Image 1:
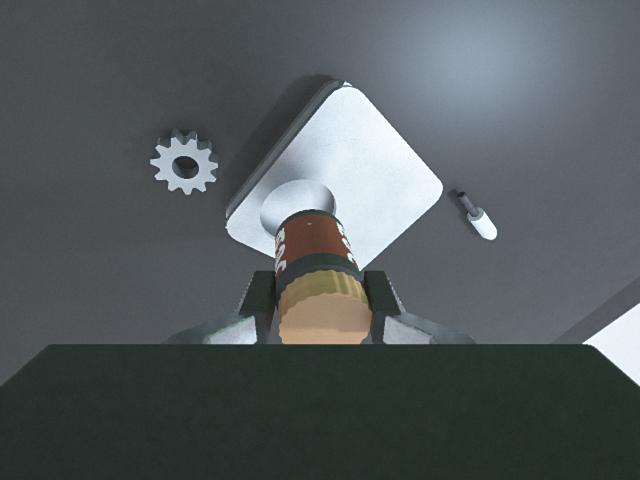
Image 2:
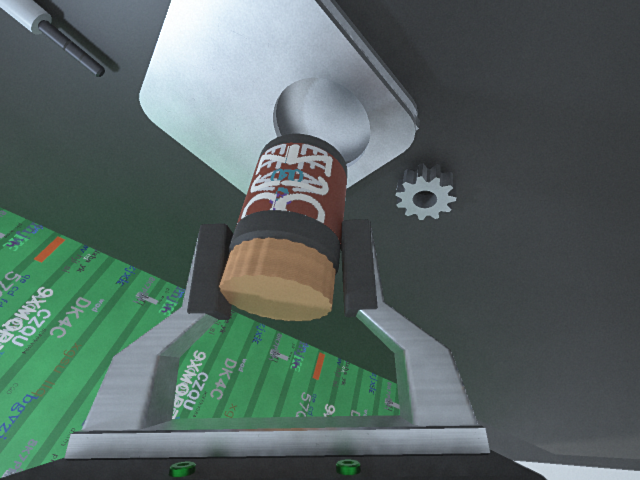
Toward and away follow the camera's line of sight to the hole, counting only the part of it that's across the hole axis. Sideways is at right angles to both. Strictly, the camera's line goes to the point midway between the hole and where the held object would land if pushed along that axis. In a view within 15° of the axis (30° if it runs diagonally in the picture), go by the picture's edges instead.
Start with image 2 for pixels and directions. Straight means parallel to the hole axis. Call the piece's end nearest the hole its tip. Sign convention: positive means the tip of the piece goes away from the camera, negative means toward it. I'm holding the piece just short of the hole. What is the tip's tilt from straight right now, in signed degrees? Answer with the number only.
-2

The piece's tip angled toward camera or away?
toward

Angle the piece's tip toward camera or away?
away

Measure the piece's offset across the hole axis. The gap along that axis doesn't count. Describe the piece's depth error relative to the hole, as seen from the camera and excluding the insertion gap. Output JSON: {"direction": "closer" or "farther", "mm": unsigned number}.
{"direction": "farther", "mm": 2.2}

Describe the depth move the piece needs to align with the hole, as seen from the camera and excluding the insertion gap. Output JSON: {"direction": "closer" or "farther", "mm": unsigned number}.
{"direction": "closer", "mm": 2.2}

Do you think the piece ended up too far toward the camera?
No

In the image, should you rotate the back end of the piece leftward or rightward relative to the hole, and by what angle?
Leftward, 10°

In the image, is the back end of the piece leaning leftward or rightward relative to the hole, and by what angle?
Rightward, 10°

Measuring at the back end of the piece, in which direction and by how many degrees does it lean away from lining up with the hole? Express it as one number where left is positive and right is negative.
-10°
